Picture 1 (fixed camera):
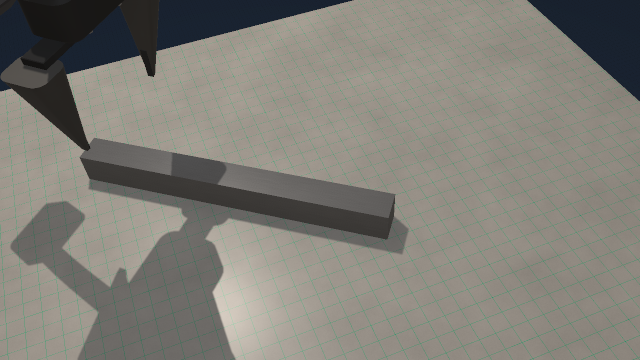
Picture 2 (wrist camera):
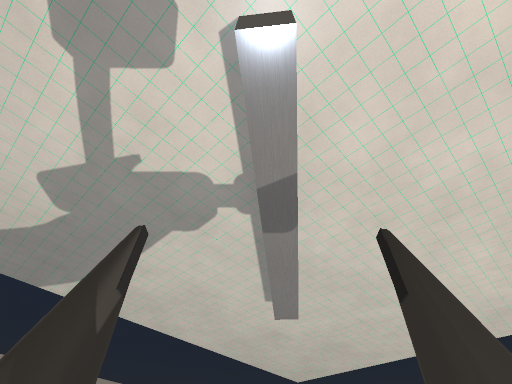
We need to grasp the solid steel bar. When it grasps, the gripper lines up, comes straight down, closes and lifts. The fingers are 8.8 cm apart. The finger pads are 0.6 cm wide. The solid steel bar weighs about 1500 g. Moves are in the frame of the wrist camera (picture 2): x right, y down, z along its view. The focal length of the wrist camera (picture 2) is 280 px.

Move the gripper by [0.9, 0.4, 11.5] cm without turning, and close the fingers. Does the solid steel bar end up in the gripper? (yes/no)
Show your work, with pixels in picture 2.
Open fingertips: [214, 215] and [325, 217]
Their height above the table: 0.6 cm
Way in: clear.
The fingers overlap it by 2.2 cm from their tips.
Width at the pads: 2.5 cm
Once gripped, the pads press on it about 5° from head-on.
Weight: about 1500 g
Center of mass: [279, 223], 0.1 cm horizontally from the middle of where it's gripped
The pads can hold that.
Answer: yes
